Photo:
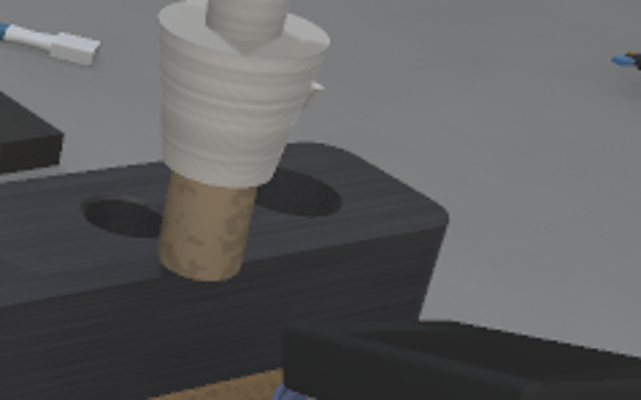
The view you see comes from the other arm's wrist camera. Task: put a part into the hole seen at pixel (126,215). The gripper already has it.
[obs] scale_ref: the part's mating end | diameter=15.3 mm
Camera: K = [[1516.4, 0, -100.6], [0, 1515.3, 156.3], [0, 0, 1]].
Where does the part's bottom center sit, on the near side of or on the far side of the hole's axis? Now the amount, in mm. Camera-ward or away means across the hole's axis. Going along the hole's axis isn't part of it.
Near side, 17.1 mm
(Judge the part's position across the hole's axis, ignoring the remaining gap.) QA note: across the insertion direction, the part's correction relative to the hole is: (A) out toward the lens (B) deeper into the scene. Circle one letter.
B
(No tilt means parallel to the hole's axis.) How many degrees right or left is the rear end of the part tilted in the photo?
2° left.
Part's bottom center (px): (198, 261)
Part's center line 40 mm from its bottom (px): (237, 57)
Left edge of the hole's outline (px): (84, 206)
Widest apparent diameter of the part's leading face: 81 px
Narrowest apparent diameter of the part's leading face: 36 px
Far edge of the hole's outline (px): (131, 198)
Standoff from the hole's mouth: 2.1 mm
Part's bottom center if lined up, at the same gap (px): (128, 205)
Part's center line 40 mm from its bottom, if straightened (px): (245, 58)
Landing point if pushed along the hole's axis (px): (195, 271)
